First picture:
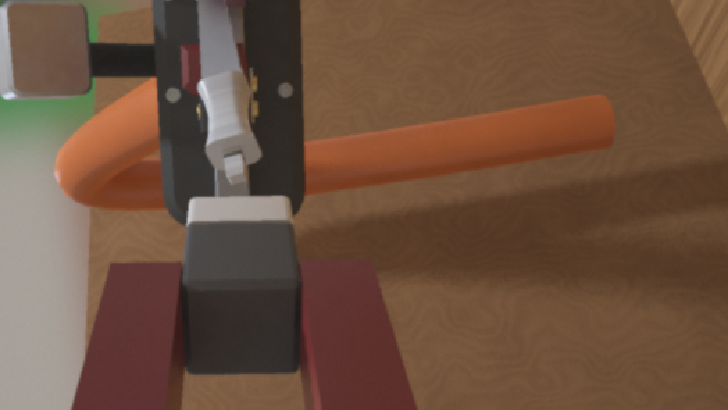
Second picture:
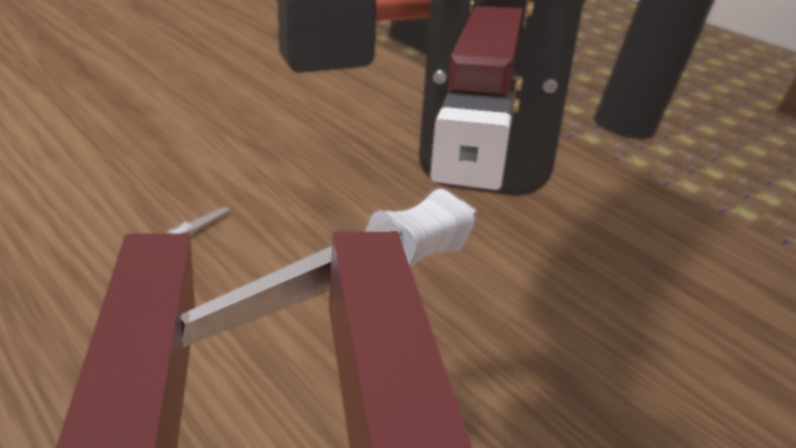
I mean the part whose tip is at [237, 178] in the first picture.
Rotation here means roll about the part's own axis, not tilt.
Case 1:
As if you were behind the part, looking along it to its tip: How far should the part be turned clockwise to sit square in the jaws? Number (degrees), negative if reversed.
-20.6
